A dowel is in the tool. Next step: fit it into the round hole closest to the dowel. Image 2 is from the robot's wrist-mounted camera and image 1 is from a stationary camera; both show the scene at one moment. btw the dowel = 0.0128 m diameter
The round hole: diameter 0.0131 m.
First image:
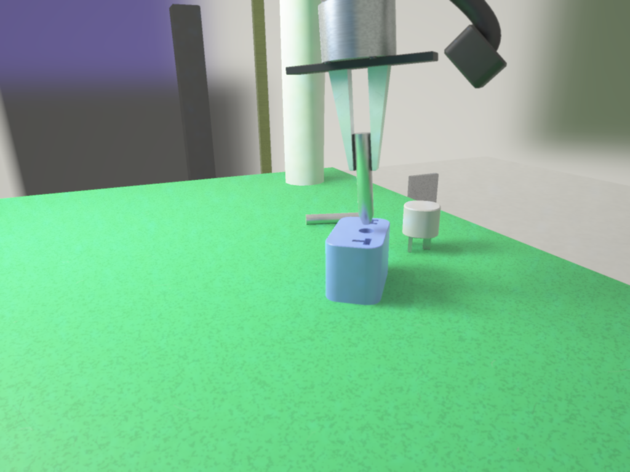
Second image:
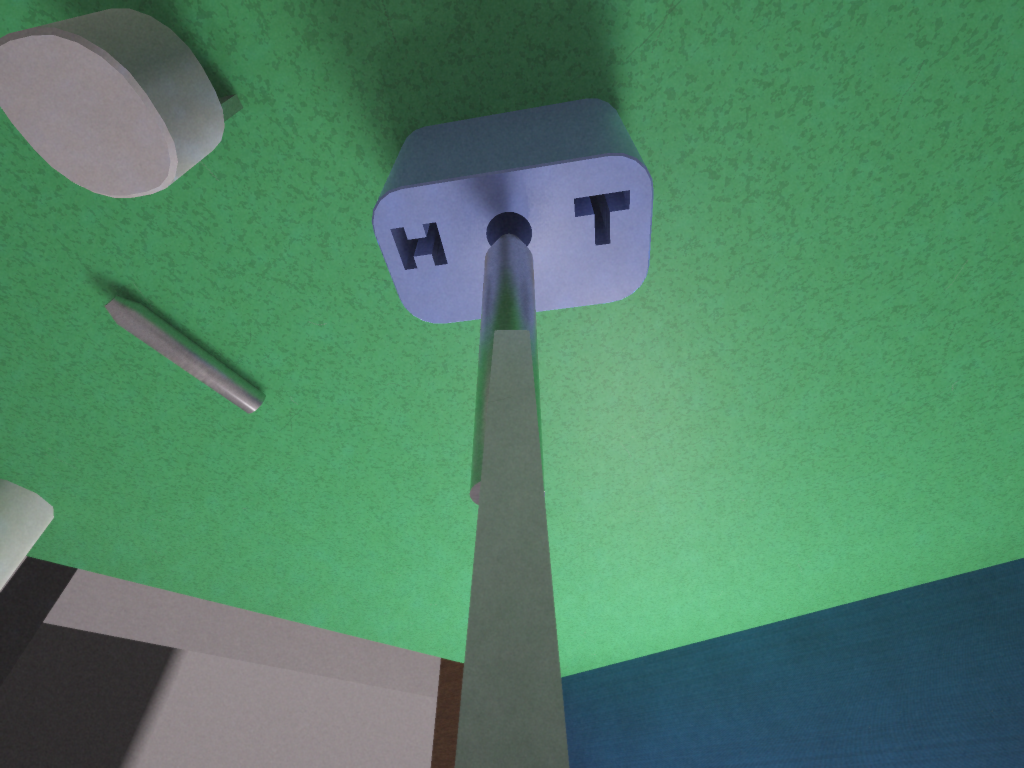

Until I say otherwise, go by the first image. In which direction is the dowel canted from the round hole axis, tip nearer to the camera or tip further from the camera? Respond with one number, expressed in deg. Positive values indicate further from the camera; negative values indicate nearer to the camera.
-1

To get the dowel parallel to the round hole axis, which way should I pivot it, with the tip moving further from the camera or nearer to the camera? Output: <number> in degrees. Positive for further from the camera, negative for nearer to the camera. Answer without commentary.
1

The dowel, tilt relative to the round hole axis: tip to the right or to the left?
right
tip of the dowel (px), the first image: (366,223)
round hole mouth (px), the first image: (366,230)
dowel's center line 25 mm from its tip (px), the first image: (365,194)
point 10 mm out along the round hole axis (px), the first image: (366,219)
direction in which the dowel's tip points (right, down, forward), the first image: [0.08, 0.94, 0.32]
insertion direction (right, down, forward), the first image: [0.01, 0.94, 0.35]
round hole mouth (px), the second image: (509,234)
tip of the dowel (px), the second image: (509,244)
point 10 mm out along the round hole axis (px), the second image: (509,252)
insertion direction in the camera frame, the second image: [0.00, -0.71, 0.70]
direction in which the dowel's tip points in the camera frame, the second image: [0.00, -0.76, 0.65]
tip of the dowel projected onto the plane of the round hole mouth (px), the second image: (509,233)
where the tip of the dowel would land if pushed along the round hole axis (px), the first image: (366,230)

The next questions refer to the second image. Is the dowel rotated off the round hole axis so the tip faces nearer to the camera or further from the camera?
nearer

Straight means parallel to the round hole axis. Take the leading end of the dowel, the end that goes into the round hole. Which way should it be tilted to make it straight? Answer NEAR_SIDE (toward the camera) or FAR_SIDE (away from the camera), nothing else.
FAR_SIDE
